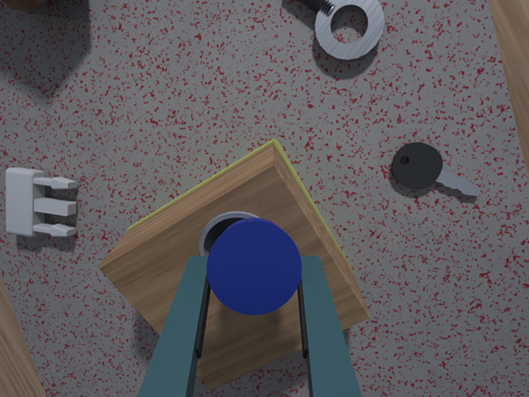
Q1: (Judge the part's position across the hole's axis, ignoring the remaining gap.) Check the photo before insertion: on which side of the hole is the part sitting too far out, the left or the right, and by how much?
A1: The right, 5 mm
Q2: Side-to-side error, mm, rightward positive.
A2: 5 mm
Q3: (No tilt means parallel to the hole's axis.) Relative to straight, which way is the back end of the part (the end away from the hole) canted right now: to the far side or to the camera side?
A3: Camera side
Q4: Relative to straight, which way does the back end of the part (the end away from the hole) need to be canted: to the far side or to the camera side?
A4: Far side
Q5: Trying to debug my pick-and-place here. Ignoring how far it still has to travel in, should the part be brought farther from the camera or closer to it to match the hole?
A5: Farther
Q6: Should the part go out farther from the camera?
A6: Yes
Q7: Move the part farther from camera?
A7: Yes
